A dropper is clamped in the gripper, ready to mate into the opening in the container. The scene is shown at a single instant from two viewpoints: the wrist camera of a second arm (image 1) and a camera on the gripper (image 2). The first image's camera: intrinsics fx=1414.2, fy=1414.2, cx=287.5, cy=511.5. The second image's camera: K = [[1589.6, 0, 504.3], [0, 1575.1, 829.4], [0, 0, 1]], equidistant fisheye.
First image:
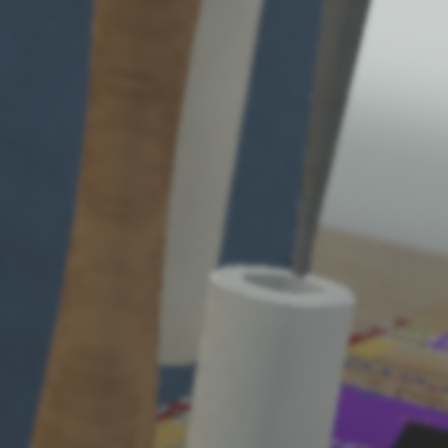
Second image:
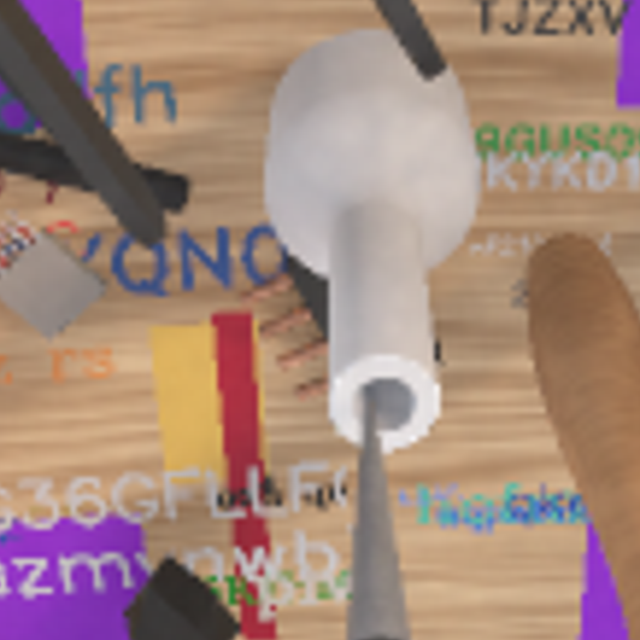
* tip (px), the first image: [298, 276]
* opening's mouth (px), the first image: [283, 283]
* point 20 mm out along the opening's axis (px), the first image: [318, 70]
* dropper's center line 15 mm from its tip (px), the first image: [327, 116]
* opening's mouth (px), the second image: [384, 404]
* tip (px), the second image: [369, 402]
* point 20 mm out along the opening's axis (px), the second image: [389, 490]
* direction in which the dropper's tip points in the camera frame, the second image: [-0.08, -0.73, 0.68]
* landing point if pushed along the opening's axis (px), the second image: [369, 397]
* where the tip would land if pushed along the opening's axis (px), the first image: [296, 289]
